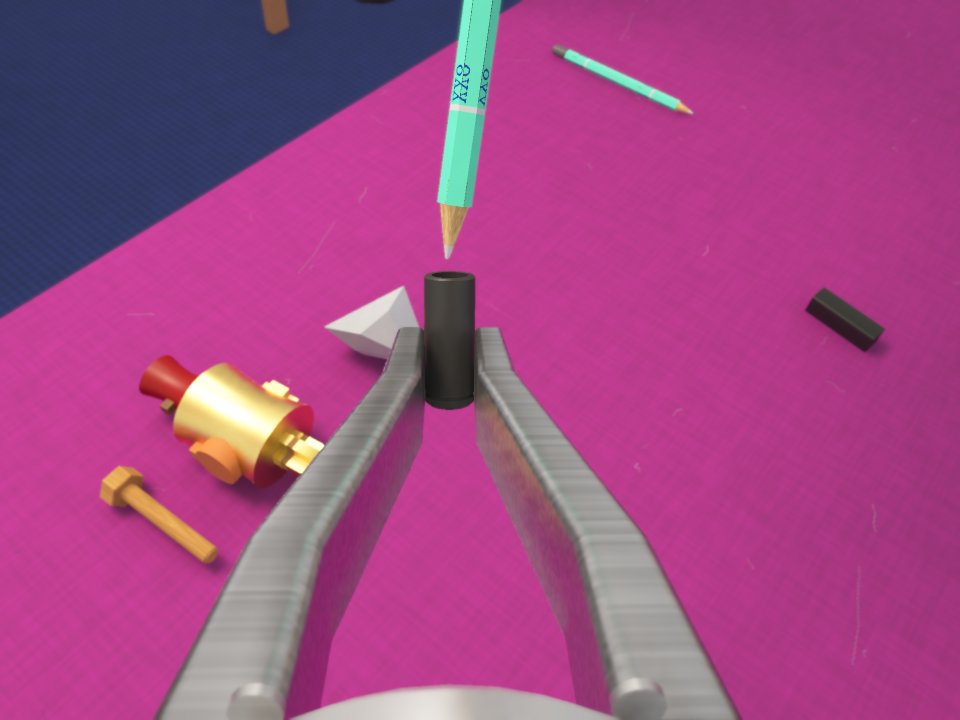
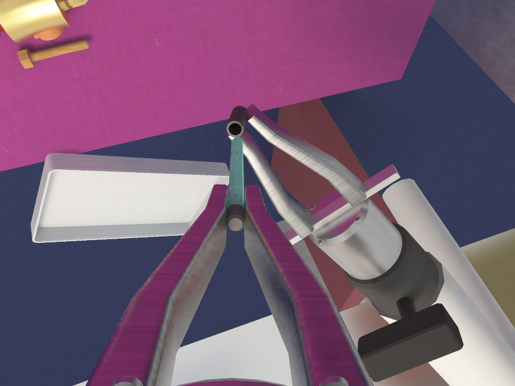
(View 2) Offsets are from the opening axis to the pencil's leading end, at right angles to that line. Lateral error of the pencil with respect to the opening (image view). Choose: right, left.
Right
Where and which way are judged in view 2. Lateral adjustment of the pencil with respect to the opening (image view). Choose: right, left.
Left
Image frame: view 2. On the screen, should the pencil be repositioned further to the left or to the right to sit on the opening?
It should be repositioned further to the left.
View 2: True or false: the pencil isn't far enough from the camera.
False
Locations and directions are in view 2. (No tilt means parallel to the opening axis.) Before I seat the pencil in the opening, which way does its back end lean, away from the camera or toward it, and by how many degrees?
Toward the camera, by 6 degrees.
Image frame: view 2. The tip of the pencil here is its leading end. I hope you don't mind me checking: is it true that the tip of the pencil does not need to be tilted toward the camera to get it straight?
No
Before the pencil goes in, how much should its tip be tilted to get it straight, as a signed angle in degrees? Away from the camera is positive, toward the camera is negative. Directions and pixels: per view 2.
-6°
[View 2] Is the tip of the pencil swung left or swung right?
It's swung left.
